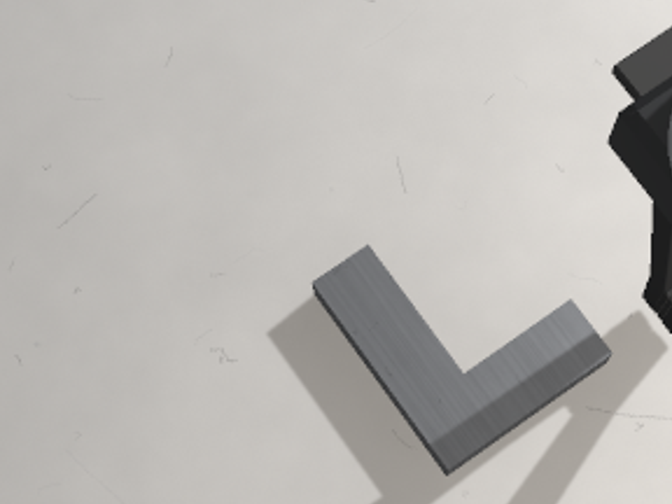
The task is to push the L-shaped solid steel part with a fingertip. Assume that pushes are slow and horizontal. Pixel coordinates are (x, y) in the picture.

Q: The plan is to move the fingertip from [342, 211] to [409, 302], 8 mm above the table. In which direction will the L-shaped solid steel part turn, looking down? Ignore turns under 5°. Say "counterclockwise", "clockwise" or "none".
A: none
